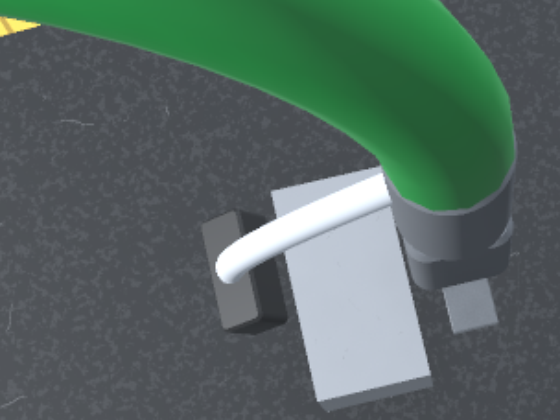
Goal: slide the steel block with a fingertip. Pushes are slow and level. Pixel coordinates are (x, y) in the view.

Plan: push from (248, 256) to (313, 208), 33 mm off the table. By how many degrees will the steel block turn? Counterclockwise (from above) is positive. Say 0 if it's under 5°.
-21
